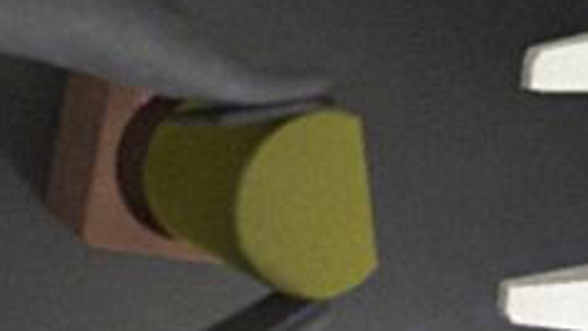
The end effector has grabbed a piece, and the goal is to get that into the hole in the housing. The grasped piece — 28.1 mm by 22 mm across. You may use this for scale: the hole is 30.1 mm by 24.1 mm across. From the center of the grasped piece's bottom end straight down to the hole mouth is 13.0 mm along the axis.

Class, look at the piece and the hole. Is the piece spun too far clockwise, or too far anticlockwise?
anticlockwise
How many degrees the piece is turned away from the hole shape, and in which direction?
20° counterclockwise
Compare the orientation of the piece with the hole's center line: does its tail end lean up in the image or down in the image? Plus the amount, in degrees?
0°
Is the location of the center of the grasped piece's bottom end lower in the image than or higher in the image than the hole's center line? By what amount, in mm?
0.0 mm
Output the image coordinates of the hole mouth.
(189, 163)
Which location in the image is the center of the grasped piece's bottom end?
(215, 171)
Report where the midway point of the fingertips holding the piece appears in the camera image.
(311, 196)
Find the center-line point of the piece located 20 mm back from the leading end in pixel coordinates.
(264, 187)
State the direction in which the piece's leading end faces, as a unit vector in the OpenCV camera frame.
[-0.48, 0.00, 0.88]
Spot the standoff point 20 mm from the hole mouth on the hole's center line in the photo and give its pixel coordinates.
(231, 176)
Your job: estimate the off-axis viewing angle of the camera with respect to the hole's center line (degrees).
23
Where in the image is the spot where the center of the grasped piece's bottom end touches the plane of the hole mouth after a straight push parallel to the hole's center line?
(189, 162)
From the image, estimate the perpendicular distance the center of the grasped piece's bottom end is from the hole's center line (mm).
0.0
